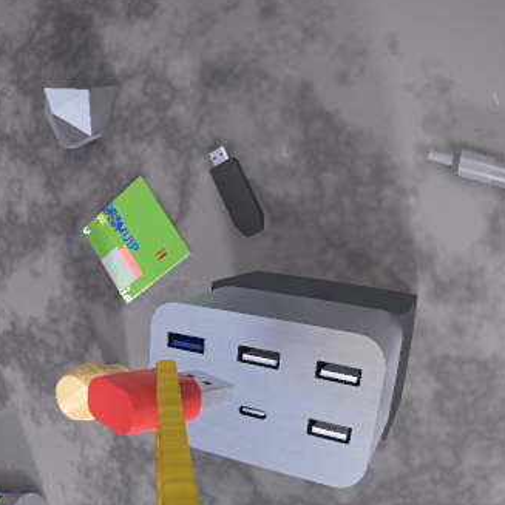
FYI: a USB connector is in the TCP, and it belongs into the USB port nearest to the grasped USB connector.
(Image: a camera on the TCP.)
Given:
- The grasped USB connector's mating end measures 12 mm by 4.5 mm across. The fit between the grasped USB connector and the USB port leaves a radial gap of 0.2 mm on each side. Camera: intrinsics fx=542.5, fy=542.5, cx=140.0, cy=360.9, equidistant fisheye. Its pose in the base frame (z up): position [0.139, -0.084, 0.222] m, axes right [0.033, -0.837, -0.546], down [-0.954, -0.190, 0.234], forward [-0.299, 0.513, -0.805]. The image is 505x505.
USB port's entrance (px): [258, 357]
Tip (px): [213, 385]
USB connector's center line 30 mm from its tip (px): [112, 404]
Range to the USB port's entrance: 14.8 cm
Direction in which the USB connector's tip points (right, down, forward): [0.76, -0.10, 0.64]
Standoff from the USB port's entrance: 24 mm
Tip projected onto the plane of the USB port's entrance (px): [252, 361]
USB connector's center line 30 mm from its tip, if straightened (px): [144, 428]
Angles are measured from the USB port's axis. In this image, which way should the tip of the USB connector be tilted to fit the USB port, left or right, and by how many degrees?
Left, 17 degrees
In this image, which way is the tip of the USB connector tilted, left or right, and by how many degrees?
Right, 17 degrees
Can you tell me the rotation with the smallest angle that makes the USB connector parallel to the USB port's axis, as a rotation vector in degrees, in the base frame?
[17, -4, 0]
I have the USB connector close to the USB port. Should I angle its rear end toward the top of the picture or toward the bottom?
Bottom
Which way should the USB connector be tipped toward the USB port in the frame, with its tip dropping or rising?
rising
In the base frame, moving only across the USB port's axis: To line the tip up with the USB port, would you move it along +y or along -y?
-y
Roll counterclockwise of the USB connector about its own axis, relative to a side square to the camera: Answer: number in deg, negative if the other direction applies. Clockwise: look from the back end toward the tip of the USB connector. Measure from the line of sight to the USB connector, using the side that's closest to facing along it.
-26
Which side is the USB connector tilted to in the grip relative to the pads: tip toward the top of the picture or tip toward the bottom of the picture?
Down
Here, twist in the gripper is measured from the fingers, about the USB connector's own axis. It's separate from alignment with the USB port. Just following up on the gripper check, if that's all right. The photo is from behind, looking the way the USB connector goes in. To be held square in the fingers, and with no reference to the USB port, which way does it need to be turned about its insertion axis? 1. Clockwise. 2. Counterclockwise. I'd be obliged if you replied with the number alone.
1
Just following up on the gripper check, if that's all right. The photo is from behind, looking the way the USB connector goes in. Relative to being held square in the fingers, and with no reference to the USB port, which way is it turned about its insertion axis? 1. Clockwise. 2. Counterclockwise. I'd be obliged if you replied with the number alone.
2
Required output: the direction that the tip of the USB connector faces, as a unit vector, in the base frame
[-0.08, -0.29, -0.95]
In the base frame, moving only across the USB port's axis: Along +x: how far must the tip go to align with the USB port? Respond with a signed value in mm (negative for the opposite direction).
+2
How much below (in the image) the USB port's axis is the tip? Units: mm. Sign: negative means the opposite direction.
+1
